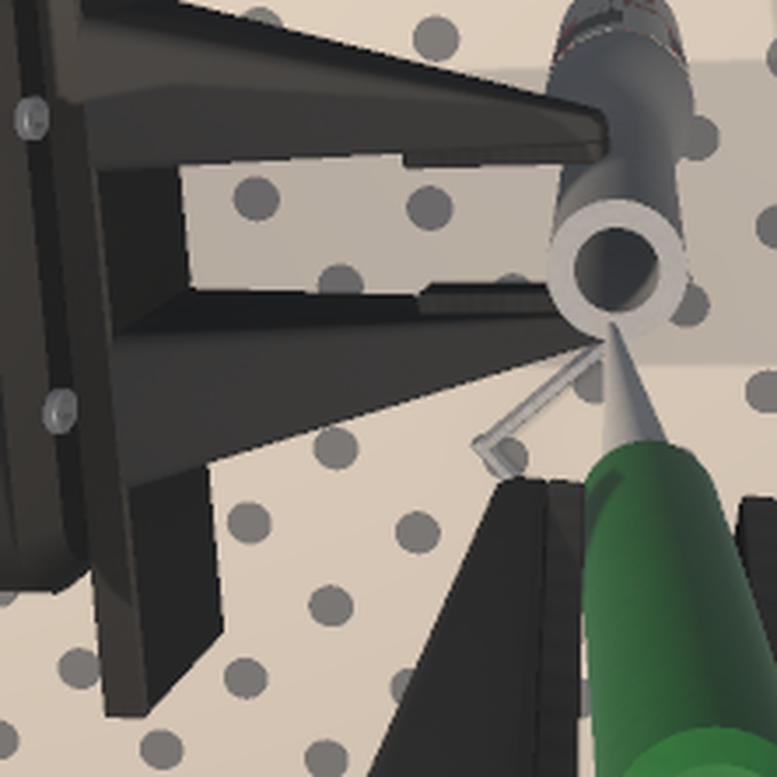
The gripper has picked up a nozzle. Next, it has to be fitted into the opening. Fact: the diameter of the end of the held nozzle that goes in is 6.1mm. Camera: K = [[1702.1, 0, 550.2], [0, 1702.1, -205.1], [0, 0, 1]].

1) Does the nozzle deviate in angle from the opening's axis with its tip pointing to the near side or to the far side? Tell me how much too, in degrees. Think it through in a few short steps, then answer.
If it were straight, the nozzle would be seen about 18° from end-on
It's seen about 12° from end-on
Its back end leans 18 - 12 = 6° to the near side, so its tip points to the far side
Answer: Far side, 6 degrees
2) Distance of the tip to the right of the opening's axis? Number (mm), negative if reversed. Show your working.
Tip at [611, 328], opening at [616, 270]
Gap along the axis ≈ 7.8 mm
Pushed straight in, it lands at [611, 303]
Its miss has a component of 4.5 px left
Scale that way ≈ 9.86 px/mm
Offset = 4.5 / 9.86 = 0.5 mm
Answer: -0.5
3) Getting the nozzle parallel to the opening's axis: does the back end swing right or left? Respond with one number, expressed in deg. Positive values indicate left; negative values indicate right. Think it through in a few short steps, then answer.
Tip at [611, 328]
50 mm back along its center line: [643, 489]
If it were straight, that would be at [606, 565]
The difference has a component of 35.9 px right
At about 14.81 px/mm, that's 35.9 / 14.81 = 2.4 mm
Its back end leans asin(2.4 / 50) = 3° that way, so its tip points left
Answer: 3
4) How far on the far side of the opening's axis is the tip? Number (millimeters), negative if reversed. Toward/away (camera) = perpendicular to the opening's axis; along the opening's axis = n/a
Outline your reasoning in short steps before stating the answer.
Tip at [611, 328], opening at [616, 270]
Gap along the axis ≈ 7.8 mm
Pushed straight in, it lands at [611, 303]
Its miss has a component of 33.3 px to the far side
Scale that way ≈ 9.83 px/mm
Offset = 33.3 / 9.83 = 3.4 mm
Answer: 3.4
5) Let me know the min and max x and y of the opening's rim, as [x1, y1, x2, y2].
[574, 227, 659, 313]
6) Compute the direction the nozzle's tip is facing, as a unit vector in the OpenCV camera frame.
[-0.01, 0.09, 1.00]
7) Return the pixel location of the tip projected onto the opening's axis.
[616, 293]
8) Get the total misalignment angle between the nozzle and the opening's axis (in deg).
6 degrees
